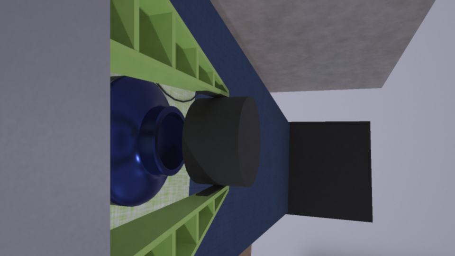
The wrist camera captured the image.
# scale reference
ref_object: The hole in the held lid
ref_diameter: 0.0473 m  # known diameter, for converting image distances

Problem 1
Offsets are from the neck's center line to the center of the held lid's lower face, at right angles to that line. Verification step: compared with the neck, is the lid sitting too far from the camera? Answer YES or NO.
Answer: NO
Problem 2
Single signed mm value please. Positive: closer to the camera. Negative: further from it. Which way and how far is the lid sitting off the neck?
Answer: 5.7
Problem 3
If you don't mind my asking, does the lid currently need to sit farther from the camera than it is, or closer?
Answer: farther
